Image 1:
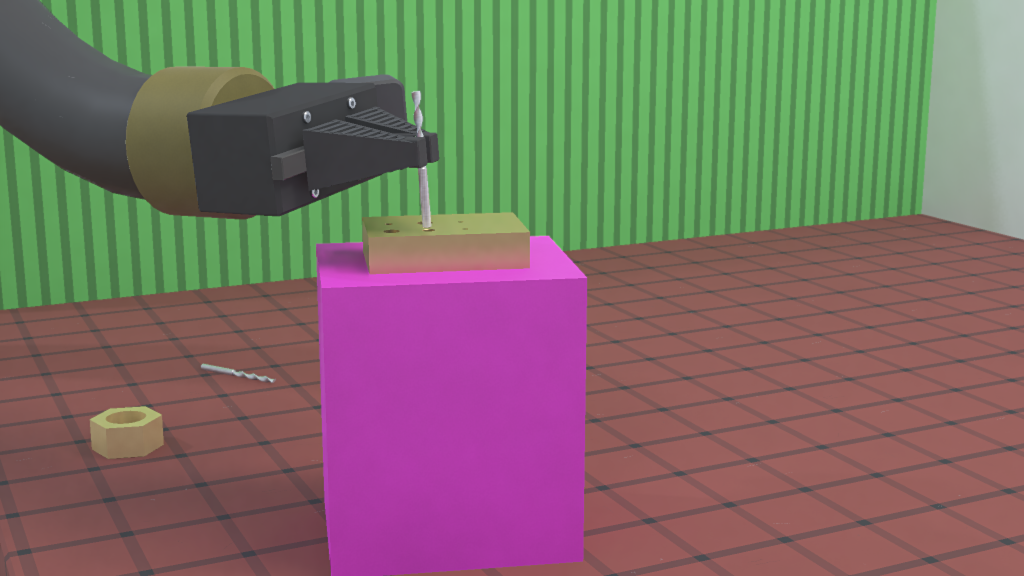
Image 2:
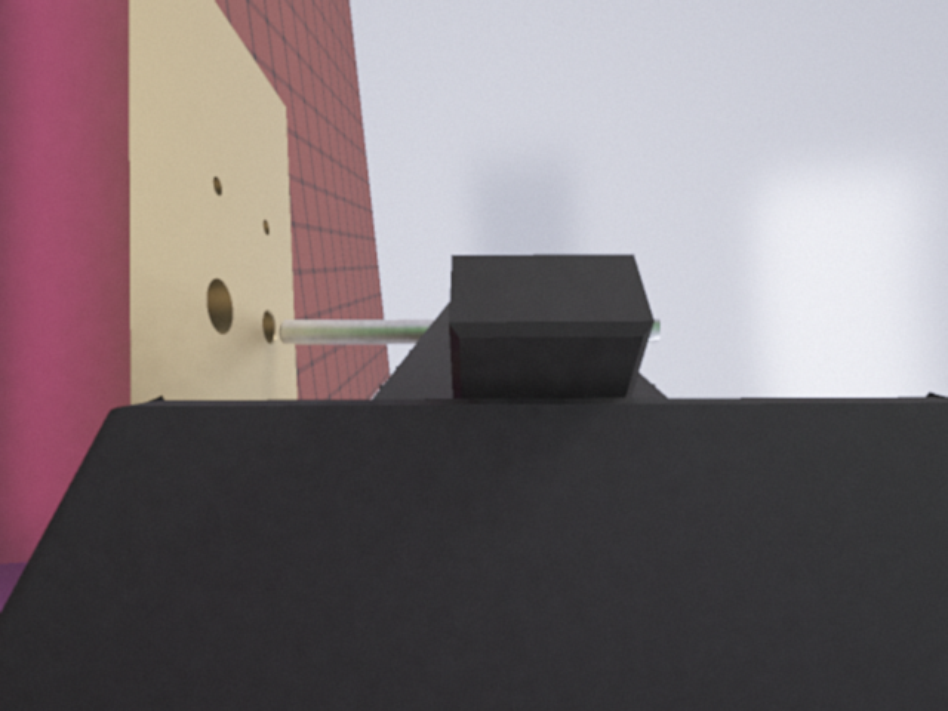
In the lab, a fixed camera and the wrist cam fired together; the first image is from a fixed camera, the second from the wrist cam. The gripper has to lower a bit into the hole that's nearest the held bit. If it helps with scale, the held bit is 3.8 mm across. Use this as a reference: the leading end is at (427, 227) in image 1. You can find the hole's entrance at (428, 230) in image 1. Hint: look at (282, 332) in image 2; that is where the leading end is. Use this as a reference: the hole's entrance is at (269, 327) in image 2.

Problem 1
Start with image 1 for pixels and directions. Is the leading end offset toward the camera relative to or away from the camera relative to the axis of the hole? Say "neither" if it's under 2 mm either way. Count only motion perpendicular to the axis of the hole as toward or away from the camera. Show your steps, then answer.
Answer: Image 1: leading end at (427, 227), hole at (428, 230)
Image 2: leading end at (282, 332), hole at (269, 327)
Let g be the gap along the axis, d the offset away from image 1's camera, and s the offset to the right in image 1
s ≈ -0.6 mm
In image 1 it looks 1.2 mm out along the axis: 0.98 g + 0.2 d = 1.2
In image 2 it looks 1.8 mm out along the axis: 0.93 g - 0.34 d + 0.11 s = 1.8
Solving: g = 1.5 mm, d = -1.4 mm
So: neither
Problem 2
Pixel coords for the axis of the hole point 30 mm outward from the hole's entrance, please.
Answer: (427, 160)
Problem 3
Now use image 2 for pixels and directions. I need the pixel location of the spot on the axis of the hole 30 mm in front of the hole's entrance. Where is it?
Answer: (466, 311)
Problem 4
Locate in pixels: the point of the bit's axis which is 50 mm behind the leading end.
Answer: (608, 330)
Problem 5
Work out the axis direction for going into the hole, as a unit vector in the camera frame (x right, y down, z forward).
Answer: [-1.00, 0.08, 0.03]
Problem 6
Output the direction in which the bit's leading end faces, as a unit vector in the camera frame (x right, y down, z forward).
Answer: [-1.00, 0.01, 0.01]
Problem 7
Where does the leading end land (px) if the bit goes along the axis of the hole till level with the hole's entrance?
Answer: (272, 333)
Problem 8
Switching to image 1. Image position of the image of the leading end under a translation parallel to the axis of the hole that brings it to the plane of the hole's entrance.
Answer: (427, 230)
